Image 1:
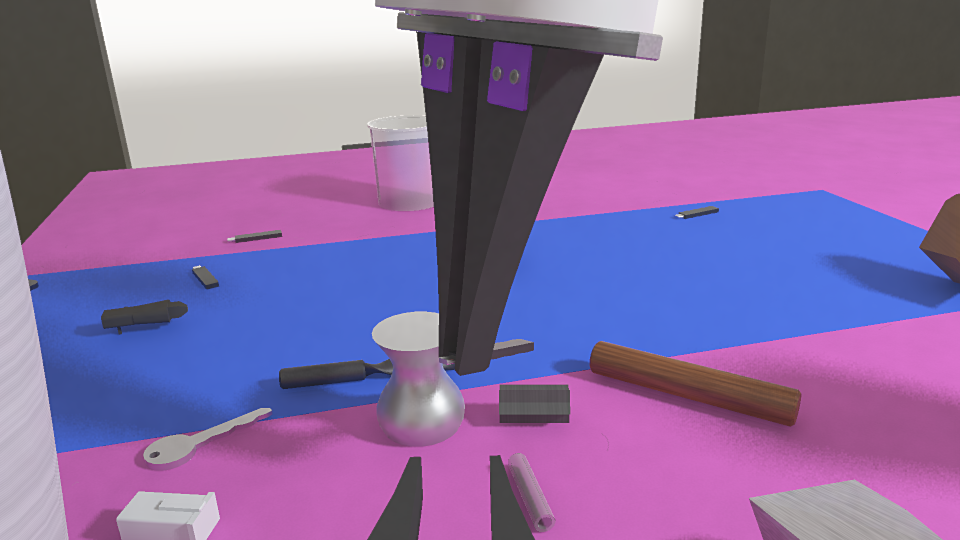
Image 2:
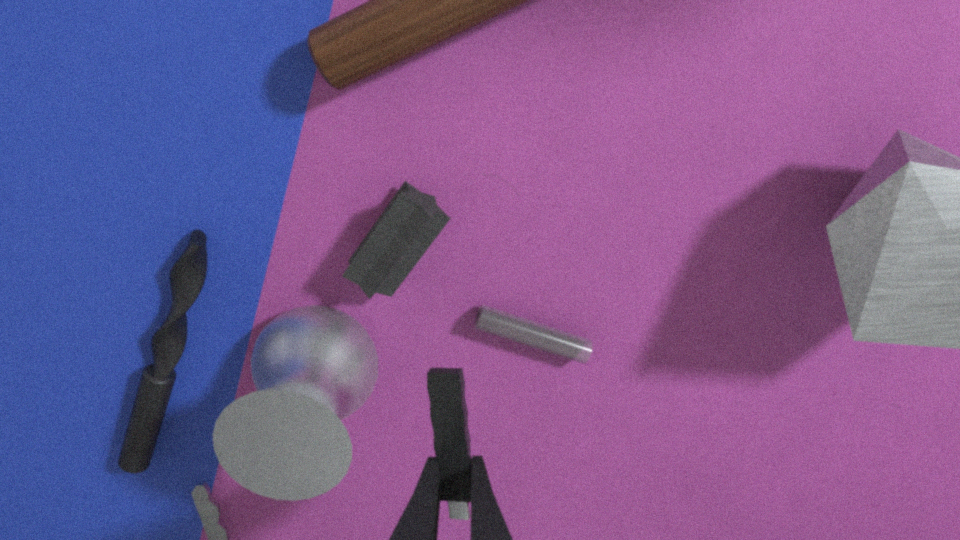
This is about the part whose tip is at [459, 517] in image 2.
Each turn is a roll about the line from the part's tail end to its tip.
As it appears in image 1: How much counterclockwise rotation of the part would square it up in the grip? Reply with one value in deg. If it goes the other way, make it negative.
-13

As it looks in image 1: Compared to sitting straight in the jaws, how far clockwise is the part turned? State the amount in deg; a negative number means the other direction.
-13

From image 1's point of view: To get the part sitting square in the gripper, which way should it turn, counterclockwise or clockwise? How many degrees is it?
clockwise, 13°

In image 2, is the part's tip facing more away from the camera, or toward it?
away
